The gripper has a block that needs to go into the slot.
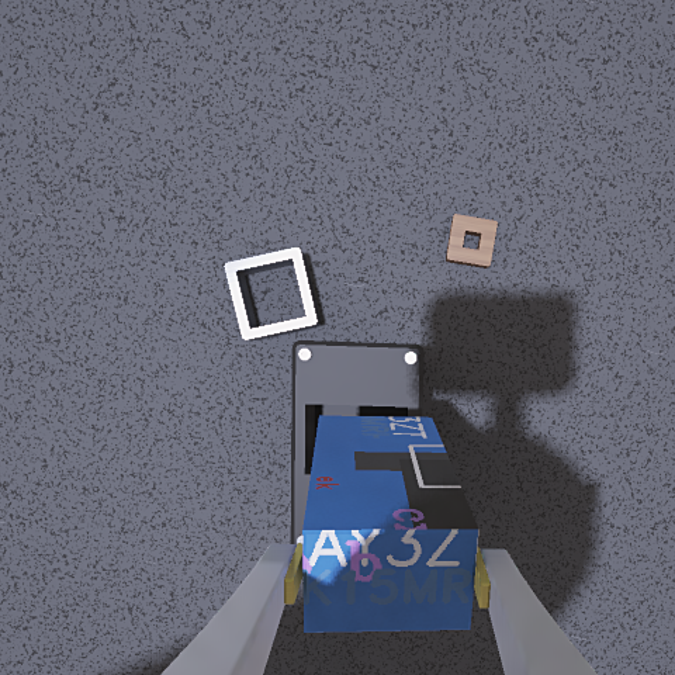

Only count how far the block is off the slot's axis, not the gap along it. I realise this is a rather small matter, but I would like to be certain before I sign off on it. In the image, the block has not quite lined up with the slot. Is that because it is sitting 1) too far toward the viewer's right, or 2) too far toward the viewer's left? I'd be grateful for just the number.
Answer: 1
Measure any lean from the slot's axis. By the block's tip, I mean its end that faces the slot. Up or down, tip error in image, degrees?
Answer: Up 11°
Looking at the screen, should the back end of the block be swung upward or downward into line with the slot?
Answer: upward
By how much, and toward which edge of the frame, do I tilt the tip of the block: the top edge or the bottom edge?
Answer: 11° toward the bottom edge
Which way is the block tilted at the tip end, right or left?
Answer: Left
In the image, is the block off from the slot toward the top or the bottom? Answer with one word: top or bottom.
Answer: top
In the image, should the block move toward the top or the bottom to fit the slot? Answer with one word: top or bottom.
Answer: bottom
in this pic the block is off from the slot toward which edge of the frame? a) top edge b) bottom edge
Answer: a
